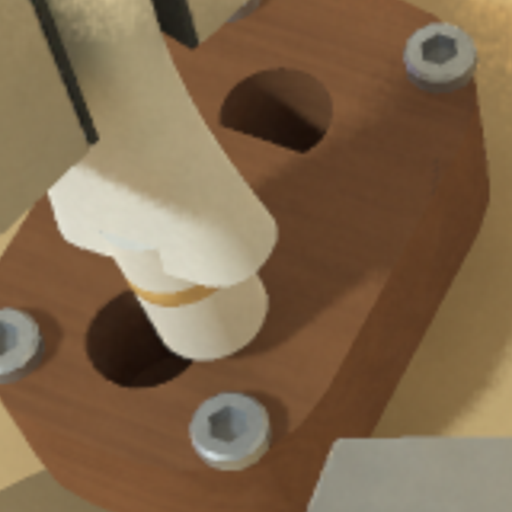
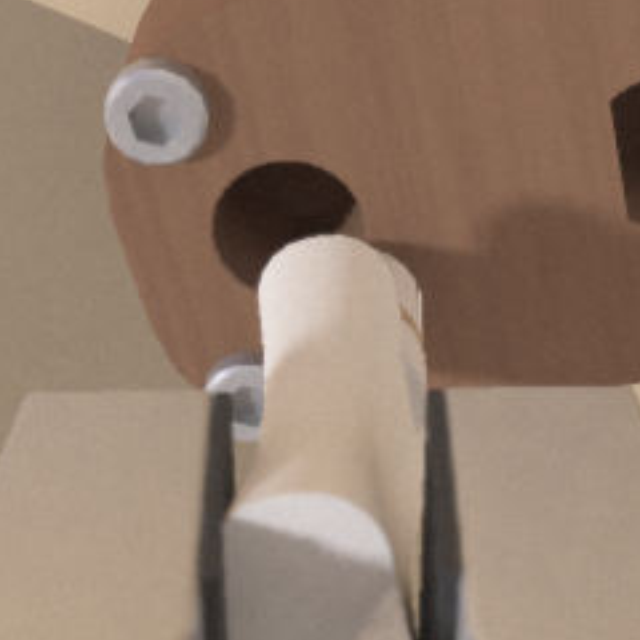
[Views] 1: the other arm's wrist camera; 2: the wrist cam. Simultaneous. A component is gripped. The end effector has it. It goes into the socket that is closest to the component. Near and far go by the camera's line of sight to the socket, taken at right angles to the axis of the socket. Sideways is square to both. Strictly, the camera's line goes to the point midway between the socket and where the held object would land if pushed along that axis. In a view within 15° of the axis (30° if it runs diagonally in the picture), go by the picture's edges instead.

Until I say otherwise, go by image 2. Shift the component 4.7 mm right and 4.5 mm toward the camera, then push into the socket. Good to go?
Not yet. That move goes the wrong way. Tilt the component's back end 8° away from the camera, pivoting on its tip. Move the component 4.7 mm left and 4.5 mm toward the camera. Then guide it straight in.
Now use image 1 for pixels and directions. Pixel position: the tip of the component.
[214, 315]
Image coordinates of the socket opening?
[145, 335]
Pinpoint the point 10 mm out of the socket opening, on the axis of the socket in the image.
[114, 270]
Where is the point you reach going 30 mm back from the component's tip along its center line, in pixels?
[79, 65]
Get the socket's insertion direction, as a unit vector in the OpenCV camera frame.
[0.06, 0.38, 0.92]
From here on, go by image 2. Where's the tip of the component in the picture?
[351, 310]
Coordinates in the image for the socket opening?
[288, 232]
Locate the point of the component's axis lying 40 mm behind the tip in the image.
[330, 628]
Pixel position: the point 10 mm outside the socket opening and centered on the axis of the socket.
[280, 309]
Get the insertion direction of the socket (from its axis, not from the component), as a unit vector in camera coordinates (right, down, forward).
[0.06, -0.64, 0.76]
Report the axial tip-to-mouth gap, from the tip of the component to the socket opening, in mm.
2.0 mm
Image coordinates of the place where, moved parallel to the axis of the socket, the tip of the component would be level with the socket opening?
[352, 295]
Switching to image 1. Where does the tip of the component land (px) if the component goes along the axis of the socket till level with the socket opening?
[219, 328]
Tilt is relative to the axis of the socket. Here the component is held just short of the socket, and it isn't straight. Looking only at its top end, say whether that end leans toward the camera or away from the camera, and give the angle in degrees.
Away from the camera, 7°
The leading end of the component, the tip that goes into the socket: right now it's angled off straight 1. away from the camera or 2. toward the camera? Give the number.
2
